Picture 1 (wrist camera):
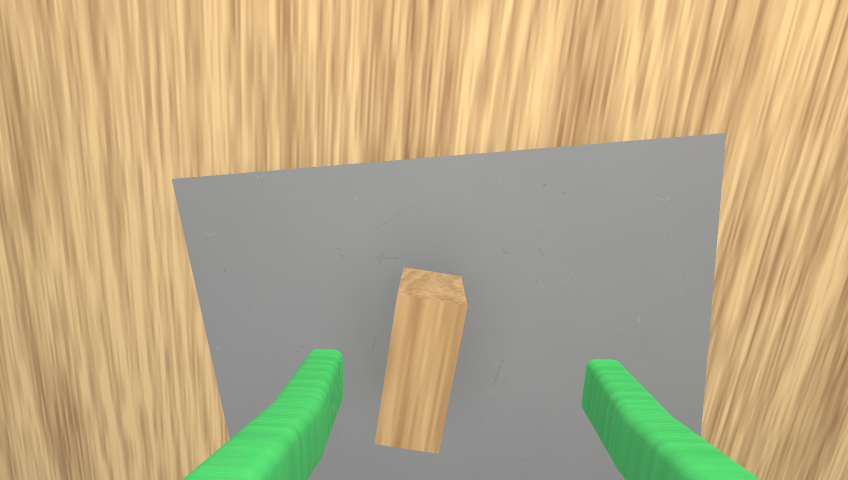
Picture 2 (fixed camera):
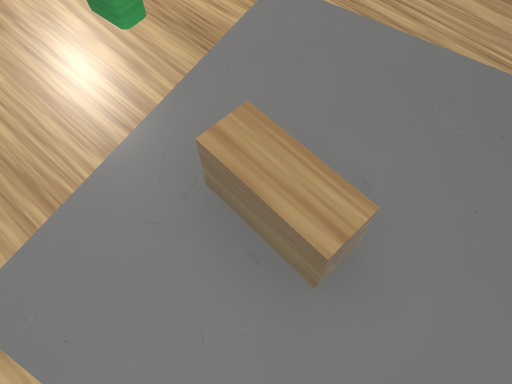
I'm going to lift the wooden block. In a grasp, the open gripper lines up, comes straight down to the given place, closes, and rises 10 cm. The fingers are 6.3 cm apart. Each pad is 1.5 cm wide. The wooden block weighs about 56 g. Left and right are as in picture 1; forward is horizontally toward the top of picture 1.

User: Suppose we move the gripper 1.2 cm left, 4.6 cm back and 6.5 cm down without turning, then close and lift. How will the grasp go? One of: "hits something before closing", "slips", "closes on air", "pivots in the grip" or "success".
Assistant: closes on air
